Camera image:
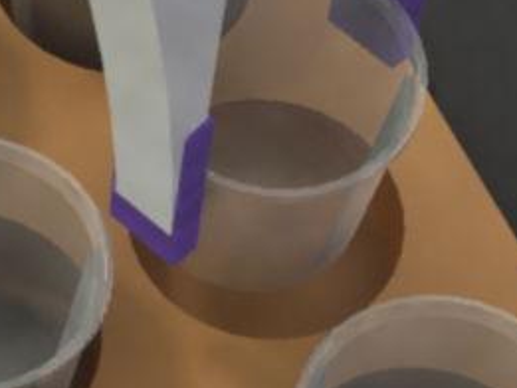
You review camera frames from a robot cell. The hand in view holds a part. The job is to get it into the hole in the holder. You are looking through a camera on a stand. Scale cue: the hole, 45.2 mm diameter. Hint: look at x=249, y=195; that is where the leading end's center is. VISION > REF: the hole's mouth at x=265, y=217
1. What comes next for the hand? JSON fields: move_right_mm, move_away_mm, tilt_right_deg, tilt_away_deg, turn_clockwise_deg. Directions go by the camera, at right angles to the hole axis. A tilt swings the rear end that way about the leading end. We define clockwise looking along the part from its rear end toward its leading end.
{"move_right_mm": 3.2, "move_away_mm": 0.8, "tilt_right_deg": 0, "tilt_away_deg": 0, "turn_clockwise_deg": 0}
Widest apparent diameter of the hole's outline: 280 px
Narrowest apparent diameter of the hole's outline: 238 px
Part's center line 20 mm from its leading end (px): x=263, y=130
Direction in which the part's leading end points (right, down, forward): [-0.01, 0.52, 0.85]
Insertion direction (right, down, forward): [-0.01, 0.52, 0.85]
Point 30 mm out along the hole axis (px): x=285, y=120
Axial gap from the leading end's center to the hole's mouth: 7 mm
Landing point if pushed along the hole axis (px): x=245, y=217
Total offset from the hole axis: 3 mm
